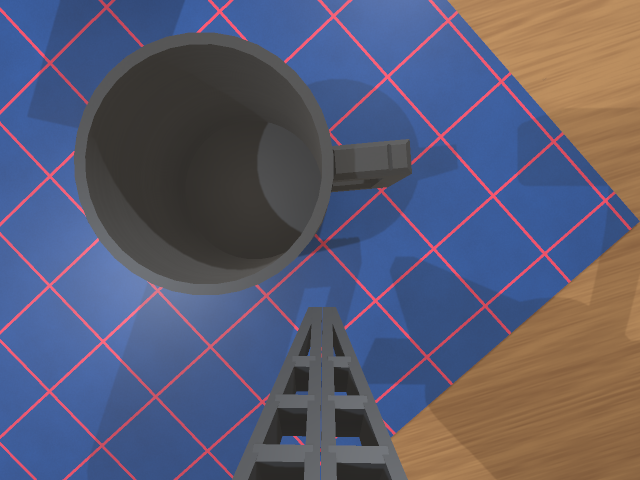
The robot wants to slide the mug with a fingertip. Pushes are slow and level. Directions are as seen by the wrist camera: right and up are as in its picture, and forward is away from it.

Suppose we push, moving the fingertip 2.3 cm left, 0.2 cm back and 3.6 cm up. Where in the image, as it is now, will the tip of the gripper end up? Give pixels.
(252, 207)

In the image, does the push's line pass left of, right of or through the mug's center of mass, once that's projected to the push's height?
Through it

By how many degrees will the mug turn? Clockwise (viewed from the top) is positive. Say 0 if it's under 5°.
0

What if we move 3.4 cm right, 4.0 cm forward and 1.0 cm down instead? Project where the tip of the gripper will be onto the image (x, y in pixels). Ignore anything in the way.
(395, 317)

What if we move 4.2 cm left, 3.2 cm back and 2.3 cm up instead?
(147, 251)

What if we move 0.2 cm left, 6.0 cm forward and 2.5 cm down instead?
(317, 335)

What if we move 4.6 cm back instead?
(323, 370)
